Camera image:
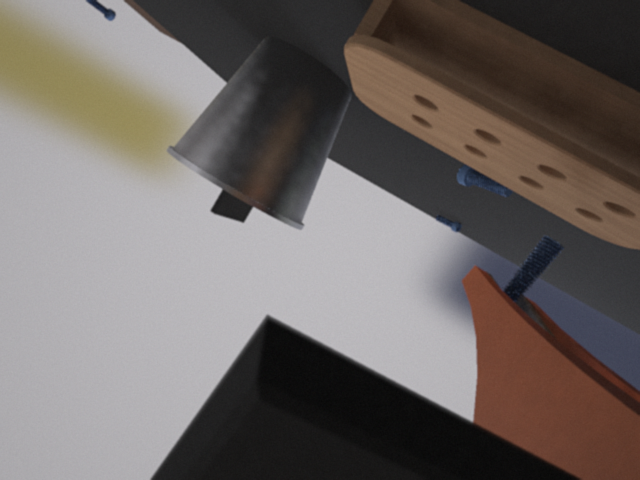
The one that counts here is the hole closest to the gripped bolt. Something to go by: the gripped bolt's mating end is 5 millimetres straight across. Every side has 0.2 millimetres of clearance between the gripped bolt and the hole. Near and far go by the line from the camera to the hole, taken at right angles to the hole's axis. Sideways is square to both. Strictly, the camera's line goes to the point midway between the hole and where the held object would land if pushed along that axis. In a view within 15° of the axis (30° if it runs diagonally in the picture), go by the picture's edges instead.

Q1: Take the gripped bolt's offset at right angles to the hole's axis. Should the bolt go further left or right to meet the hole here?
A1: right
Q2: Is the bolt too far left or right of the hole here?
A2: left
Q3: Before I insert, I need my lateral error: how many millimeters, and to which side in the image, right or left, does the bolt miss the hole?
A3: 2.9 mm, left
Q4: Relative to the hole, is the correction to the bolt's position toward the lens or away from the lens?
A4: Away from the lens
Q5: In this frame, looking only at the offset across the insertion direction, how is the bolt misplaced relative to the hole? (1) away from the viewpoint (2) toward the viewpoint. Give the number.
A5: 2
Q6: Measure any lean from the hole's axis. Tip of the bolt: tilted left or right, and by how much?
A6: Right by 6.0°
